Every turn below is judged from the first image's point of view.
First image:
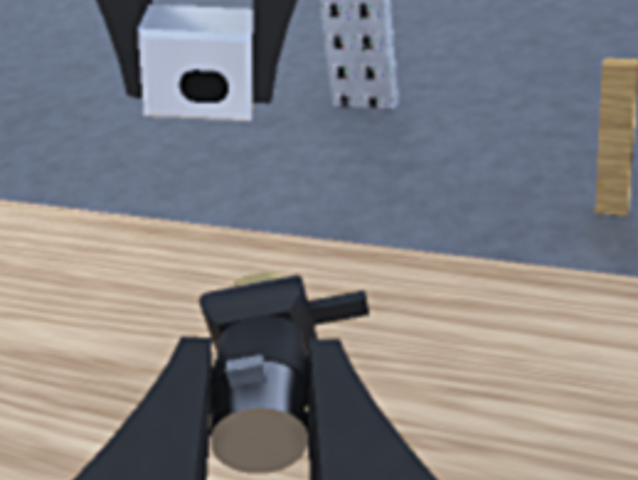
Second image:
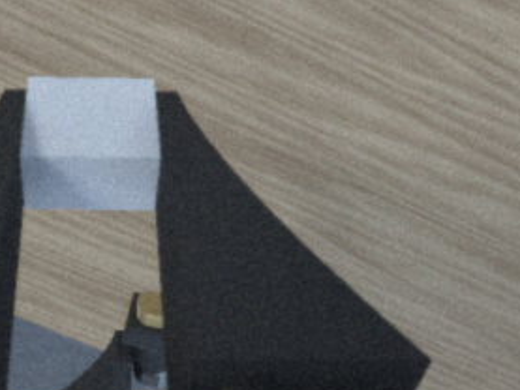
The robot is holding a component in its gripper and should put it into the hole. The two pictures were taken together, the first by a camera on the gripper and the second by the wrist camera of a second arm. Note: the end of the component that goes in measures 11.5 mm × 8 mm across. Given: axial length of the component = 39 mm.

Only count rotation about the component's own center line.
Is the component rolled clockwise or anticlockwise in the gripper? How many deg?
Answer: anticlockwise, 14 deg

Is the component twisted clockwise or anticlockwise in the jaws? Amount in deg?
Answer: anticlockwise, 14 deg

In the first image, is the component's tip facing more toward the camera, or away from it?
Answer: away
